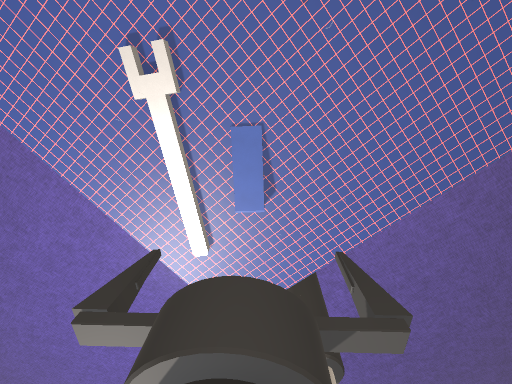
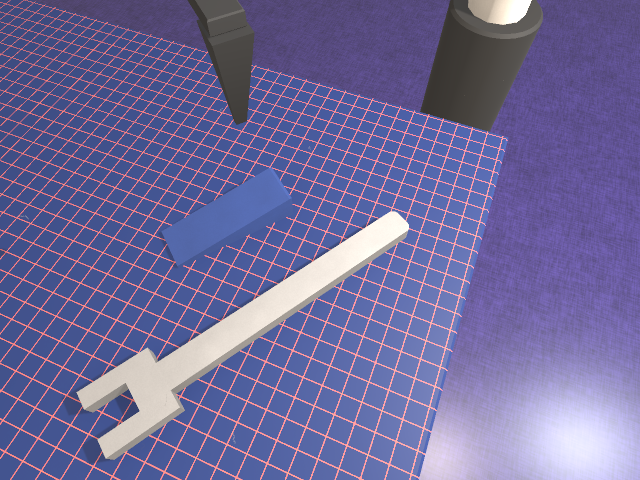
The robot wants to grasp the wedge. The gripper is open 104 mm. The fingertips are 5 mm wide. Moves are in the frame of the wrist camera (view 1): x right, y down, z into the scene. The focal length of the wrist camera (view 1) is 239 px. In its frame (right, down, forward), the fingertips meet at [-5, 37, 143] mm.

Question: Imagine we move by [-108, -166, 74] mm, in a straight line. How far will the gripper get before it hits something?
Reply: All the way
